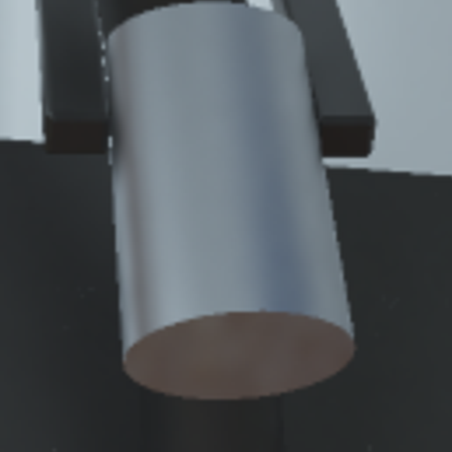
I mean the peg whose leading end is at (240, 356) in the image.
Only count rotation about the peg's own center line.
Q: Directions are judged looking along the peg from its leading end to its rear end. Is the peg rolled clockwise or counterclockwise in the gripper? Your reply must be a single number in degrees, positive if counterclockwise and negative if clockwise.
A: 4

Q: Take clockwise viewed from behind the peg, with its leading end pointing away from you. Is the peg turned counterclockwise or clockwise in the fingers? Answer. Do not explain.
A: Clockwise

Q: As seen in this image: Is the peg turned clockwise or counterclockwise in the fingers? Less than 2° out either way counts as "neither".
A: Counterclockwise
